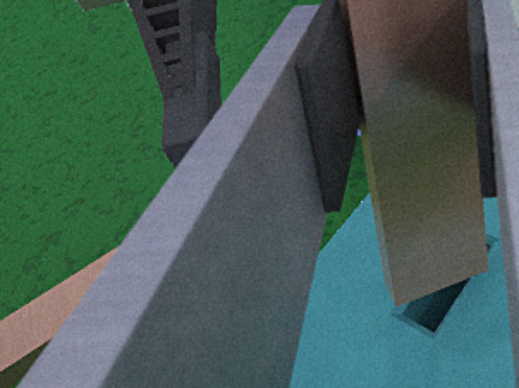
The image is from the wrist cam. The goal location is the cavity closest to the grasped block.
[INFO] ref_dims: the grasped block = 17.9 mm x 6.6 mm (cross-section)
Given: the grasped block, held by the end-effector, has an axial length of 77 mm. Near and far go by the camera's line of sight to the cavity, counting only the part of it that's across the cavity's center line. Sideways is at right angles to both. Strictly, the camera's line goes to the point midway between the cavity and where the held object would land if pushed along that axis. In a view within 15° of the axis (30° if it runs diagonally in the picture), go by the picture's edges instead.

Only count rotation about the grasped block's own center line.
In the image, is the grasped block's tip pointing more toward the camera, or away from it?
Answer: Away
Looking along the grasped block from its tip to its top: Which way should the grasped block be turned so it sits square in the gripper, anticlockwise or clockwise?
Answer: Anticlockwise
